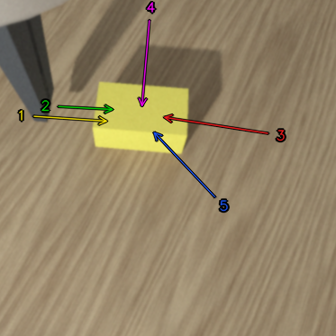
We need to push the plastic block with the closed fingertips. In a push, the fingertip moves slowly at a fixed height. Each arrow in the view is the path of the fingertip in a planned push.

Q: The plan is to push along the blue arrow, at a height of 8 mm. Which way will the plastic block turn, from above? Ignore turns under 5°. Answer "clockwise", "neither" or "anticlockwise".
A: anticlockwise
